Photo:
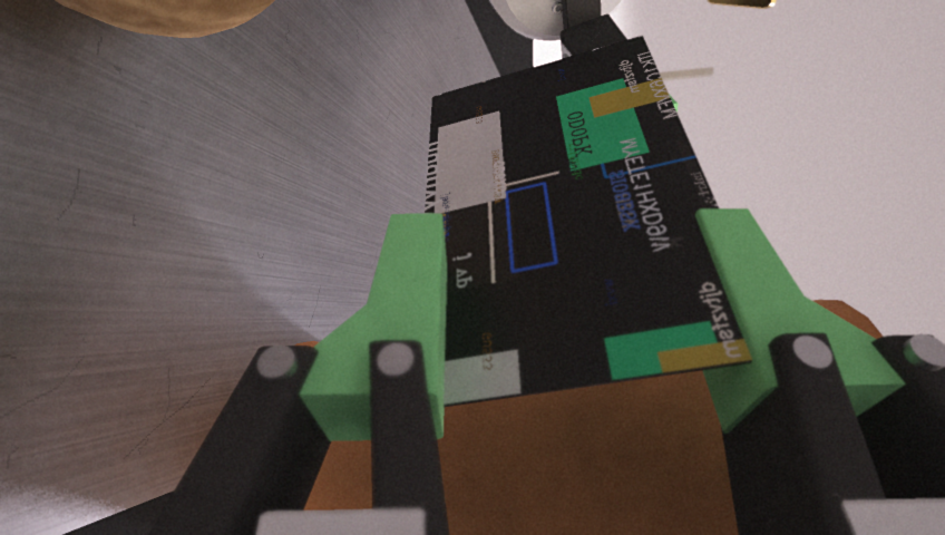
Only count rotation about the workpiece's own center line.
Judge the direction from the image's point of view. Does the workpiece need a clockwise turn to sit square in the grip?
yes
